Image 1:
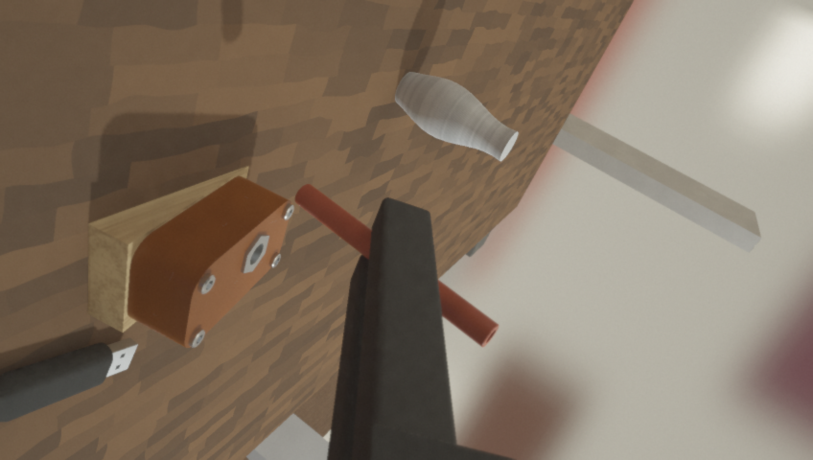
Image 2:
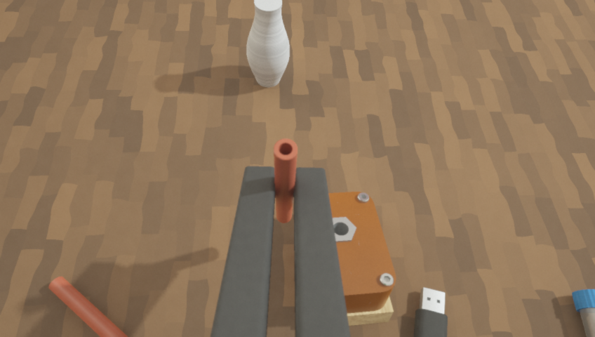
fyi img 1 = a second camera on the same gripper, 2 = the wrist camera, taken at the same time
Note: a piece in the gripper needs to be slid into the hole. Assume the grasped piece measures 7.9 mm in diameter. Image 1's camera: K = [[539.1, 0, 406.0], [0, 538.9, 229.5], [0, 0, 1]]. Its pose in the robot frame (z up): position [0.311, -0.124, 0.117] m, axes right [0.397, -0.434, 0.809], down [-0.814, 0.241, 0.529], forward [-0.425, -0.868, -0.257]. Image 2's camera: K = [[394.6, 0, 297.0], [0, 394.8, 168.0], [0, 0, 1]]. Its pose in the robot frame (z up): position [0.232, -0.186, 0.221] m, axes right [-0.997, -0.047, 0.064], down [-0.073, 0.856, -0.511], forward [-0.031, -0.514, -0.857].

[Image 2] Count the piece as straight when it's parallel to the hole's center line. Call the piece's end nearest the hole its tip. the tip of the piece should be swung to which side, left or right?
right
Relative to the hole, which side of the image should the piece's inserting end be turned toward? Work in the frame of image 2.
Right
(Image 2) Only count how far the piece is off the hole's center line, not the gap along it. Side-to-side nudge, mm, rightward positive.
30 mm
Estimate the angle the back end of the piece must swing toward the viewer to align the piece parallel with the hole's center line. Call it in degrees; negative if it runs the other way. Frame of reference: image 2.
-20
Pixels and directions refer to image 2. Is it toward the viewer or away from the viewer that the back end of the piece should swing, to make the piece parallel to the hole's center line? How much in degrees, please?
Away, 20 degrees
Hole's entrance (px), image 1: [256, 254]
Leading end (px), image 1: [303, 194]
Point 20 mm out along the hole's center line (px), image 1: [305, 279]
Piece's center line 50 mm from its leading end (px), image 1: [417, 280]
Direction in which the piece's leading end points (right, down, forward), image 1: [-0.75, -0.54, 0.38]
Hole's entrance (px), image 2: [340, 228]
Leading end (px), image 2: [283, 215]
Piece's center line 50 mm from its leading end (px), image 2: [284, 179]
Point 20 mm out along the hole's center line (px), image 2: [345, 205]
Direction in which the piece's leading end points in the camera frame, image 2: [-0.04, 0.39, 0.92]
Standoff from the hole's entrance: 9 mm
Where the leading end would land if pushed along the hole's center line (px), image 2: [283, 226]
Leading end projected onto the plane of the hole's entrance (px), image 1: [279, 181]
